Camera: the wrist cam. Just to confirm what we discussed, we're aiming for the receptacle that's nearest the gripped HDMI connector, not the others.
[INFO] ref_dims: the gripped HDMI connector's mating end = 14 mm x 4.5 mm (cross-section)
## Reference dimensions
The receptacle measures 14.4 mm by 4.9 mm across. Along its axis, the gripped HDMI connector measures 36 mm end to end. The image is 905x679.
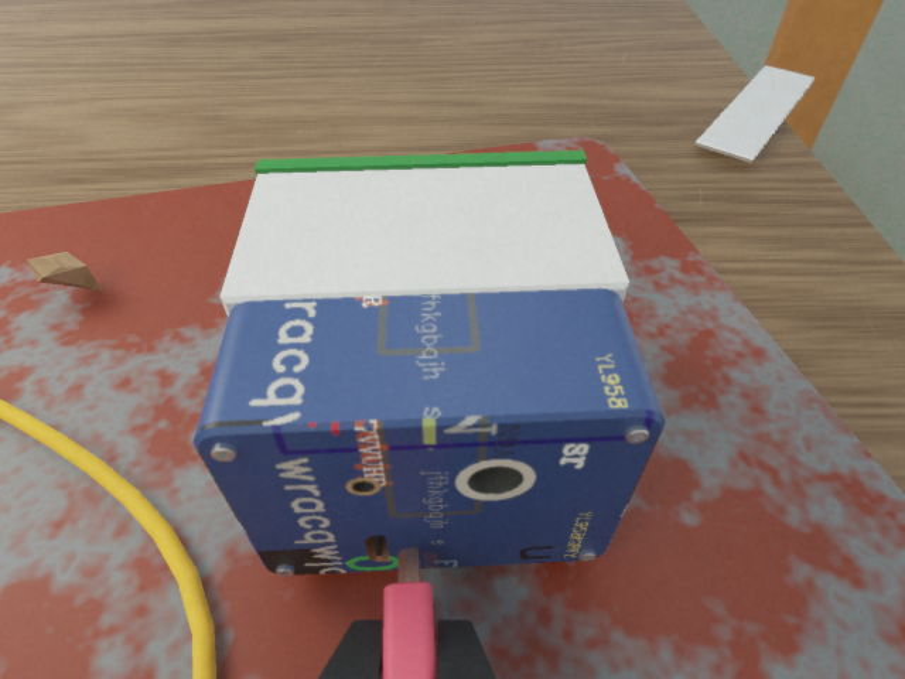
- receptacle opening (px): (377, 549)
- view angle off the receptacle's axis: 67°
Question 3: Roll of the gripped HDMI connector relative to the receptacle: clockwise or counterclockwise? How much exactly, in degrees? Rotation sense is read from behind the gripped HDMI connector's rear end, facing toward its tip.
clockwise, 1°
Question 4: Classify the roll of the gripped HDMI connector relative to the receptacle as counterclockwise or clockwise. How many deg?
clockwise, 1°
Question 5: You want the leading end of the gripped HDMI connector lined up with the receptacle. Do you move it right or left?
left
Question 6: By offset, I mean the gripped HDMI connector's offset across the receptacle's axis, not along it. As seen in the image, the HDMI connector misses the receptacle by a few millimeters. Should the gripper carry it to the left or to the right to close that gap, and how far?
To the left, 7.3 mm
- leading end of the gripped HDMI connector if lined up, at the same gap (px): (376, 564)
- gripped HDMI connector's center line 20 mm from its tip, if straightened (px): (409, 659)
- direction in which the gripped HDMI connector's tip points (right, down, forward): [-0.06, -0.69, 0.72]
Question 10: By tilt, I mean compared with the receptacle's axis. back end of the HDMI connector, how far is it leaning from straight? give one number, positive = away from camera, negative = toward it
-4°
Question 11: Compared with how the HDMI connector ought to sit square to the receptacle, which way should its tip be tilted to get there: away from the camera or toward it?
Toward it
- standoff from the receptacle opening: 3.5 mm
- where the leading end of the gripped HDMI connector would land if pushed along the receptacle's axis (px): (409, 546)
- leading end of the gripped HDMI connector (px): (409, 561)
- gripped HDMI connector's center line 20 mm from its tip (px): (410, 657)
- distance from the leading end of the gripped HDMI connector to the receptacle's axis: 7.4 mm
